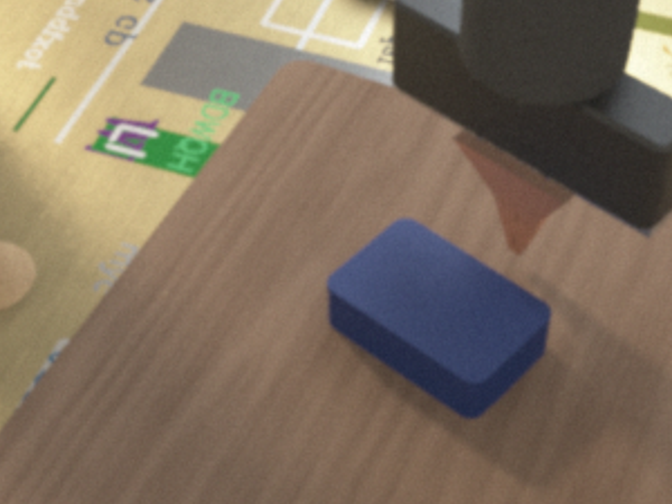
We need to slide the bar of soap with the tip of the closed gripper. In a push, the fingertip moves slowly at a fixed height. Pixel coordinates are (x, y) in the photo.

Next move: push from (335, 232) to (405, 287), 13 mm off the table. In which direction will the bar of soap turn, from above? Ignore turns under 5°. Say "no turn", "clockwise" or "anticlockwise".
no turn
